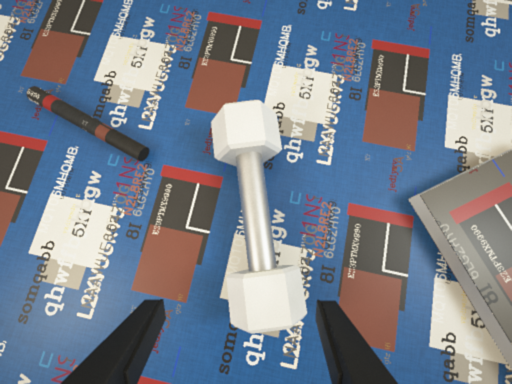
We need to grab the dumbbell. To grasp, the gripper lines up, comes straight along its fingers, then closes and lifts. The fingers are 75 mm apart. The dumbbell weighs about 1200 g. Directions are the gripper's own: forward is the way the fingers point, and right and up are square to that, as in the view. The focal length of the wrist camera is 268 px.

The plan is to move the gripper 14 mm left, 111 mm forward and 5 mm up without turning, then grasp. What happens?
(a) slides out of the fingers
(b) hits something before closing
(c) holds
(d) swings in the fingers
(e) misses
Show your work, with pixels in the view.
Open fingertips: (190, 213) and (275, 213)
Their height above the table: 24 mm
Way in: clear.
The fingers overlap it by 20 mm from their tips.
Width at the pads: 23 mm
Once gripped, the pads press on it head-on.
Weight: about 1200 g
Center of mass: (255, 210)
The pads can hold that.
Answer: c

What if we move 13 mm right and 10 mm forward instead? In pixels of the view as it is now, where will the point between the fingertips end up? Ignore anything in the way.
(265, 294)

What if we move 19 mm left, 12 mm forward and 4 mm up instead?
(207, 285)
